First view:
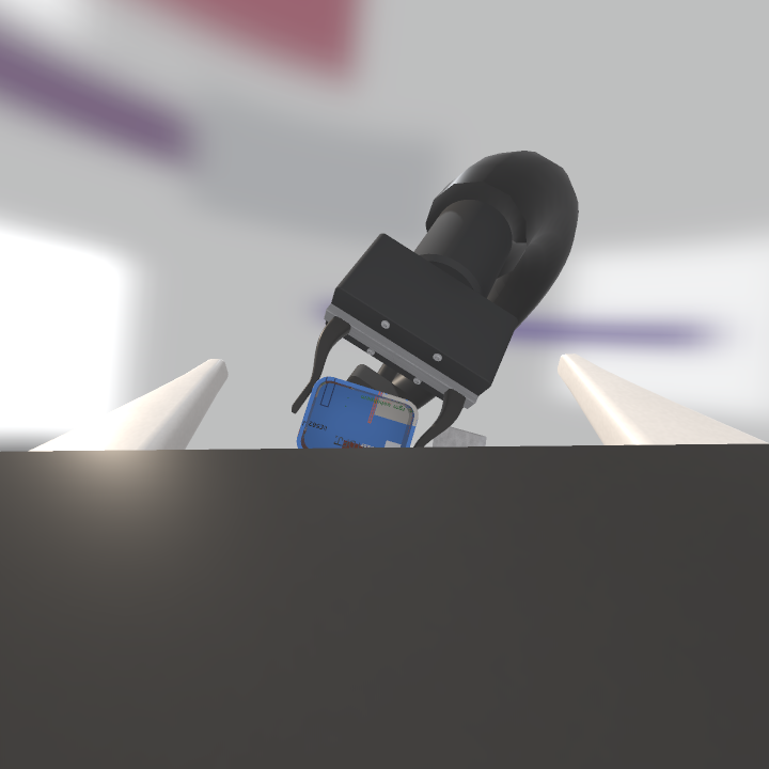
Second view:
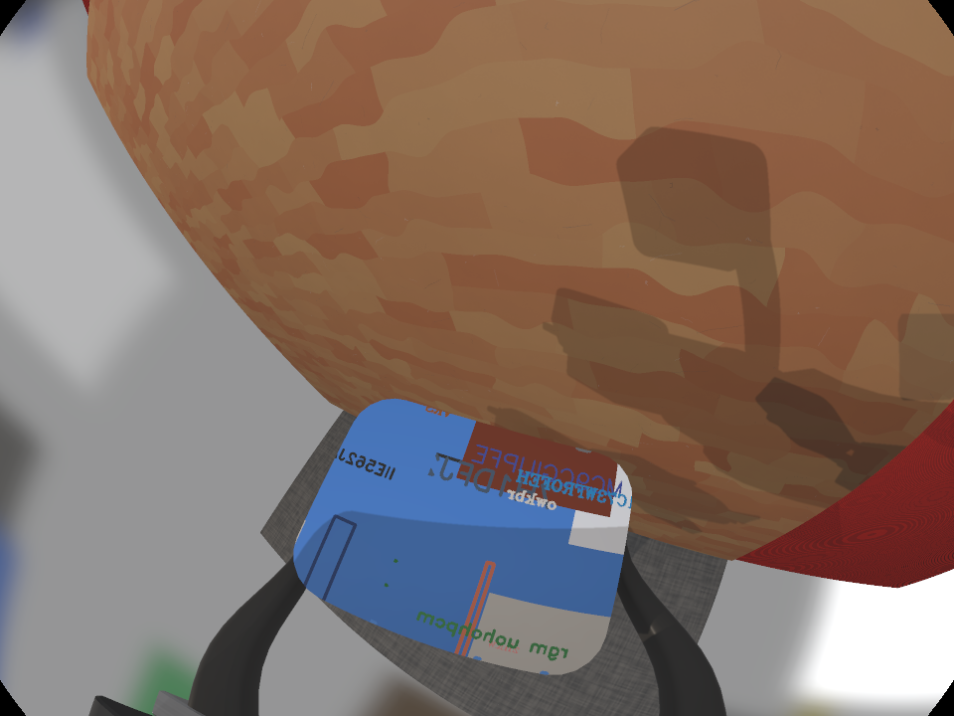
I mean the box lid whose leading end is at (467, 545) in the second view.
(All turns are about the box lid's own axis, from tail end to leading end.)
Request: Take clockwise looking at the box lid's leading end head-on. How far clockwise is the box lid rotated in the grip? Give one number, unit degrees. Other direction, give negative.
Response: -15.0

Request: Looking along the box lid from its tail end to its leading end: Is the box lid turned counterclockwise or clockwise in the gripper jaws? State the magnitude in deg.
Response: 15.0° clockwise
